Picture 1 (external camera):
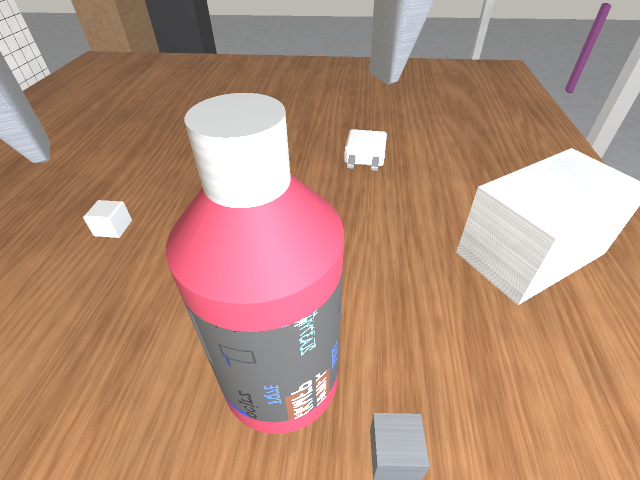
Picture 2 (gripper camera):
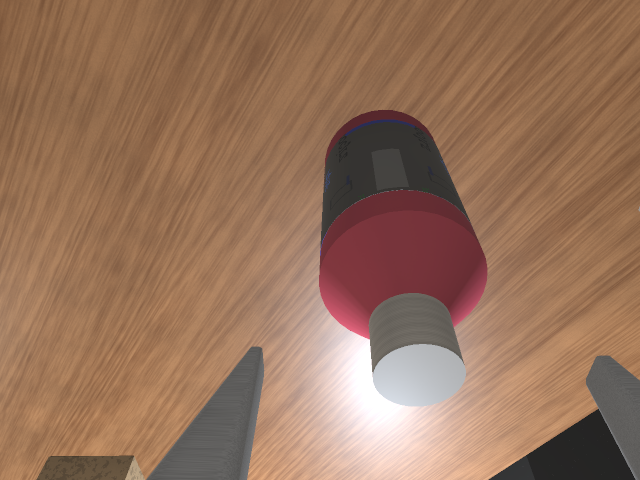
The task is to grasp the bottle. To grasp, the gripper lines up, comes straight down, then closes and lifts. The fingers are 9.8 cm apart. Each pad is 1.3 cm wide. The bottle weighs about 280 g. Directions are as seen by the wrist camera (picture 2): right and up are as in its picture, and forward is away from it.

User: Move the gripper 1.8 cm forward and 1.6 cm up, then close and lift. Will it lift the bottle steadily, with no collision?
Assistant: Yes
